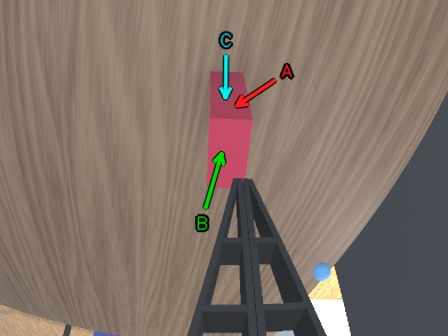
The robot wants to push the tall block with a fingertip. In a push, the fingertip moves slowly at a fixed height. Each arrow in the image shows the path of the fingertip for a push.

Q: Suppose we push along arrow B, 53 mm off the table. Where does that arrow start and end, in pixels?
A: From [205, 207] to [221, 153]

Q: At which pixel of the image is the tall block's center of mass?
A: [226, 125]

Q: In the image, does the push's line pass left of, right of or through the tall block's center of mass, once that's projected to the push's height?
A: Through it

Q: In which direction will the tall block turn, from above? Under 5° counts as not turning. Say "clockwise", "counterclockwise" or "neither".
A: neither
